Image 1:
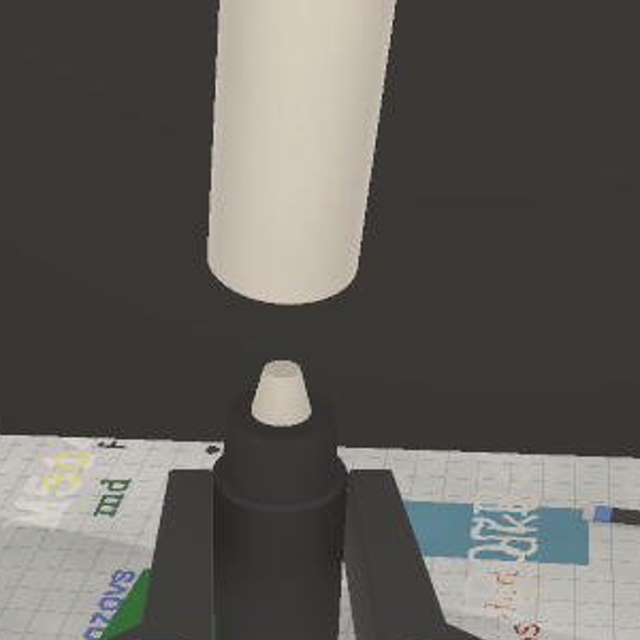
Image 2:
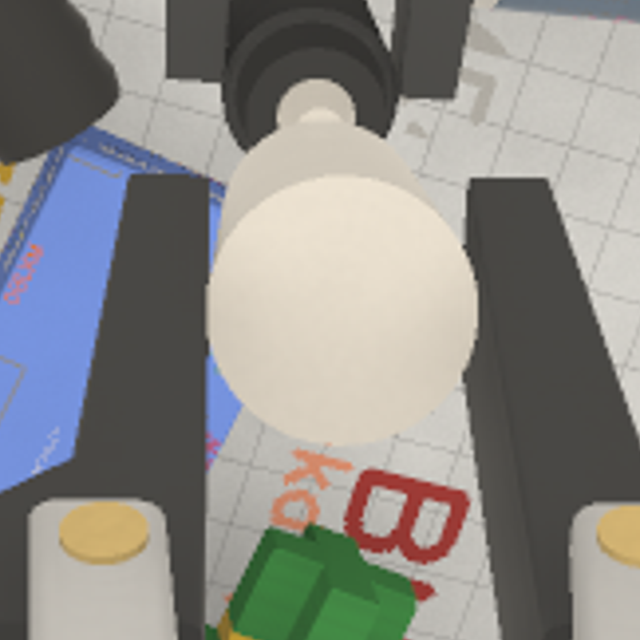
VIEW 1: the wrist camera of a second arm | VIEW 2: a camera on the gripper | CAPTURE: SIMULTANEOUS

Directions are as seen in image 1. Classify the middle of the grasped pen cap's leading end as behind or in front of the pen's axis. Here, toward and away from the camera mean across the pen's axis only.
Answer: Behind

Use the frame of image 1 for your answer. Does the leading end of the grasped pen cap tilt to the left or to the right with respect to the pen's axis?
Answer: Left

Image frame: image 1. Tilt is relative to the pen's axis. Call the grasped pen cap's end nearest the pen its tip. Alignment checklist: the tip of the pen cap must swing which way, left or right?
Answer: right

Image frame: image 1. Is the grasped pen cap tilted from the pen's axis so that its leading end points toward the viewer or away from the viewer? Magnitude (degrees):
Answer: 9° away

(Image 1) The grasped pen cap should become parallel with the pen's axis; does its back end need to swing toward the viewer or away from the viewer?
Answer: Away
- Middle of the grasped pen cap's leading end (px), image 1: (282, 261)
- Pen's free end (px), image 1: (282, 369)
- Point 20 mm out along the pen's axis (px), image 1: (285, 202)
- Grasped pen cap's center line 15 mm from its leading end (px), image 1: (293, 140)
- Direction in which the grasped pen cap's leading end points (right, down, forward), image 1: [-0.04, 0.70, 0.71]
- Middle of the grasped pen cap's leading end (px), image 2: (322, 220)
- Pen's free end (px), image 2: (320, 131)
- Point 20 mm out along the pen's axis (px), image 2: (335, 191)
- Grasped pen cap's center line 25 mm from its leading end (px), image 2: (330, 256)
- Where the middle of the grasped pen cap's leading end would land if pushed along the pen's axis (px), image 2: (314, 186)
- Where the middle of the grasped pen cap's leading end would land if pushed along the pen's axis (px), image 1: (280, 348)

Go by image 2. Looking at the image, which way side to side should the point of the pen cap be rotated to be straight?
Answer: Left

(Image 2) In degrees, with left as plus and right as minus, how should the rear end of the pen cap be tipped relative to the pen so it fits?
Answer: -2°

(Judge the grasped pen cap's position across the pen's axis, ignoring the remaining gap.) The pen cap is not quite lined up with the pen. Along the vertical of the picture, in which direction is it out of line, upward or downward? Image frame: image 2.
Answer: Downward

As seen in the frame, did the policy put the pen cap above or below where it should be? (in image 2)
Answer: Below
